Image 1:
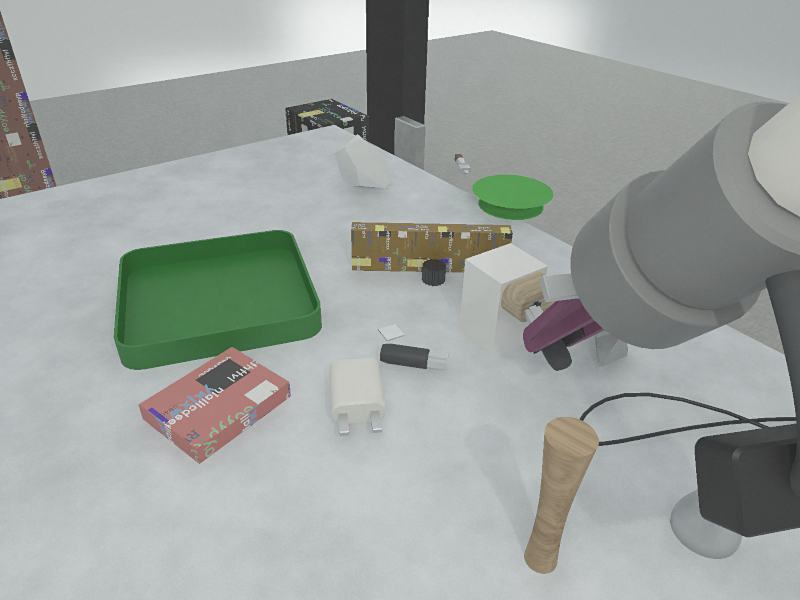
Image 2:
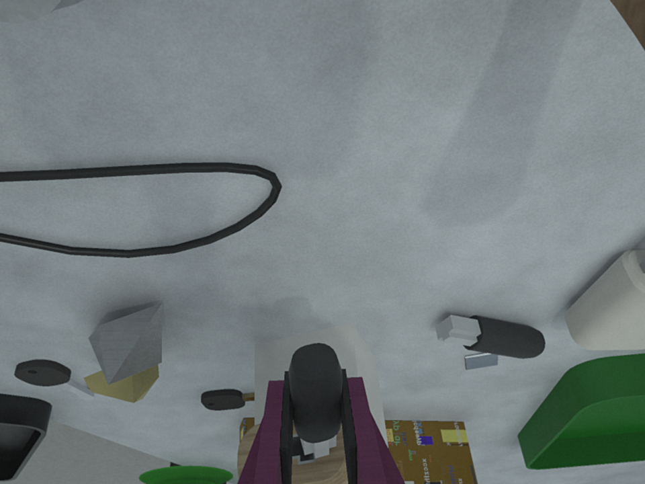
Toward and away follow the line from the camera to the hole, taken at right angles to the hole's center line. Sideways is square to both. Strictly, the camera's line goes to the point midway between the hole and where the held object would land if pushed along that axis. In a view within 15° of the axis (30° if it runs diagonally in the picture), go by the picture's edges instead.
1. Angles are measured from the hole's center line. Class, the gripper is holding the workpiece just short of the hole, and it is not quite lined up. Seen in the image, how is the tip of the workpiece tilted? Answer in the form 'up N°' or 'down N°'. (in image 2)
down 10.6°

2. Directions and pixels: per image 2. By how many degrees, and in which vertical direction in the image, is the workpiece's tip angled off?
10.6° down

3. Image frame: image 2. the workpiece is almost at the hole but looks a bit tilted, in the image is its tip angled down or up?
its tip is angled down.

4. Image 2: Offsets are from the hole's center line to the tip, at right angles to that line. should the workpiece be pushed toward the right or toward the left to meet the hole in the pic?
toward the left

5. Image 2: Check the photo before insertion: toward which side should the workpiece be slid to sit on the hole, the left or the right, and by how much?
The left, 5.5 mm

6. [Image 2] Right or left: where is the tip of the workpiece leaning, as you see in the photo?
left

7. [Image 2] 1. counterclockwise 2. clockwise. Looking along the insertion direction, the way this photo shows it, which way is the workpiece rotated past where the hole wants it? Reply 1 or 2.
1

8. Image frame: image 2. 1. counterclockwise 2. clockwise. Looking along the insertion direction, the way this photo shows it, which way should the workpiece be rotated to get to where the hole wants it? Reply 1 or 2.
2

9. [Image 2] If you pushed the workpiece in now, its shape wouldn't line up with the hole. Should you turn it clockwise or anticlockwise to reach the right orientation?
Turn it clockwise.
